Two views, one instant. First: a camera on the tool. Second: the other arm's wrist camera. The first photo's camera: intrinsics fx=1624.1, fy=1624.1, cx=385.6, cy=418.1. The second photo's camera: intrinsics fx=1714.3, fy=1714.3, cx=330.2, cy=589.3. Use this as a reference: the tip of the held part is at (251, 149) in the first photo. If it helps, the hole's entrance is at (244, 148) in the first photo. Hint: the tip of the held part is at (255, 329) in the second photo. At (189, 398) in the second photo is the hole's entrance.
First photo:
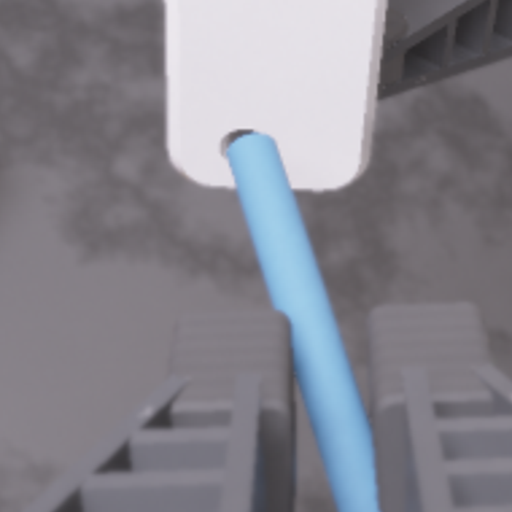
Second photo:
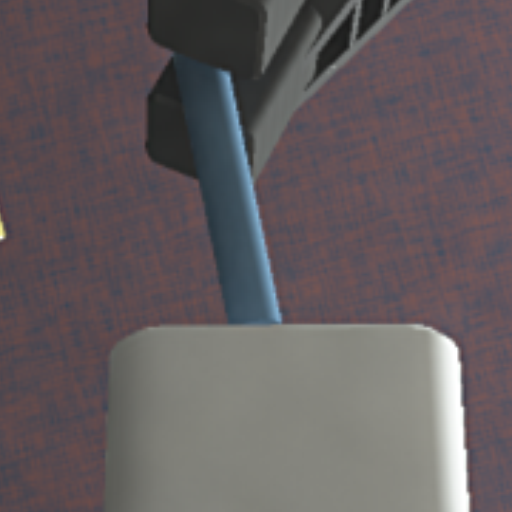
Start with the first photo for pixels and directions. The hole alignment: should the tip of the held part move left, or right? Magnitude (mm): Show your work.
Tip at (251, 149), hole at (244, 148)
Gap along the axis ≈ 6.5 mm
Pushed straight in, it lands at (251, 101)
Its miss has a component of 6.6 px right
Scale that way ≈ 10.96 px/mm
Offset = 6.6 / 10.96 = 0.6 mm
Answer: left, 0.6 mm
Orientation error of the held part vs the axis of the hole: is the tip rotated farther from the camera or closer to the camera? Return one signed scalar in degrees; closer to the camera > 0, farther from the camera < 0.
11
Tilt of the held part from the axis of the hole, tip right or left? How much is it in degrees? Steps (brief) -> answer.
Tip at (251, 149)
30 mm back along its center line: (347, 446)
If it were straight, that would be at (250, 416)
The difference has a component of 98.9 px right
At about 12.81 px/mm, that's 98.9 / 12.81 = 7.7 mm
Its rear end leans asin(7.7 / 30) = 15° that way, so its tip points left
Answer: left, 15°
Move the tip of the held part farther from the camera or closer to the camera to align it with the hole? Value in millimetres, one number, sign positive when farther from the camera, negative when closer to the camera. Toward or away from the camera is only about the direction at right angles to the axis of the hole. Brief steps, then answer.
The first photo: tip at (251, 149), hole at (244, 148)
The second photo: tip at (255, 329), hole at (189, 398)
Let g be the gap along the axis, d the offset away from the first photo's camera, and s the offset to the right in the first photo
s ≈ 0.6 mm
In the first photo it looks 0.1 mm out along the axis: 0.67 g + 0.74 d = 0.1
In the second photo it looks 5.6 mm across the axis (right is positive): -1.0 d - 0.04 s = 5.6
Solving: g = 6.4 mm, d = -5.6 mm
Answer: 5.6
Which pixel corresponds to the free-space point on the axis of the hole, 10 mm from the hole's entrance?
(244, 224)
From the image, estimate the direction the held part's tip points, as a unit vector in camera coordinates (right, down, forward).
[-0.29, -0.86, 0.42]
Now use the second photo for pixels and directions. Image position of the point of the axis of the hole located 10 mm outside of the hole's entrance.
(190, 299)
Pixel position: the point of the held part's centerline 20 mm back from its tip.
(211, 116)
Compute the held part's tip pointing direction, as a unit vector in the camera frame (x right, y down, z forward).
[0.20, 0.97, -0.17]
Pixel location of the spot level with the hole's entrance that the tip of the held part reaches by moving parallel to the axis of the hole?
(256, 394)
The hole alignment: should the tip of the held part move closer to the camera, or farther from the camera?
farther
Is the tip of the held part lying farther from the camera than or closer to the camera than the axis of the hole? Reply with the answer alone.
closer
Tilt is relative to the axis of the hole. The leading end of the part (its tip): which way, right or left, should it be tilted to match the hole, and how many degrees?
Left, 11°
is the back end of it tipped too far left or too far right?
left
